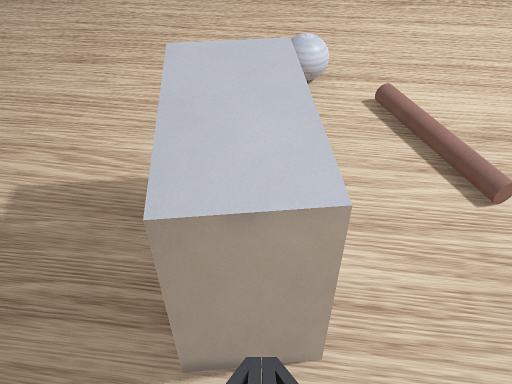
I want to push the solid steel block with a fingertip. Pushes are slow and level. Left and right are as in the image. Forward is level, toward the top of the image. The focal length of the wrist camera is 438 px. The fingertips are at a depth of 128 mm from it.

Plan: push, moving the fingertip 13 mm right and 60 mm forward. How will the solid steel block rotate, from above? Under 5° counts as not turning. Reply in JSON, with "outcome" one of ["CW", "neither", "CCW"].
{"outcome": "CCW"}
